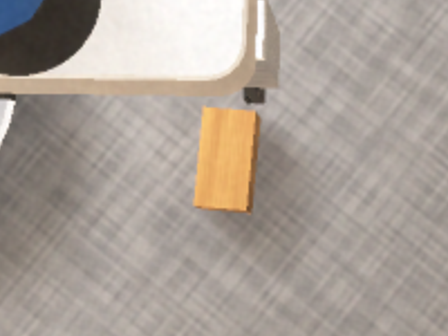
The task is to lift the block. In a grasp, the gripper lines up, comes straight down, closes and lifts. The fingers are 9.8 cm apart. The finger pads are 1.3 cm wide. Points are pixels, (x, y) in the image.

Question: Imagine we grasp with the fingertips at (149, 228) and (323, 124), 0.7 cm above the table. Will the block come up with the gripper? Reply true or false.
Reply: true
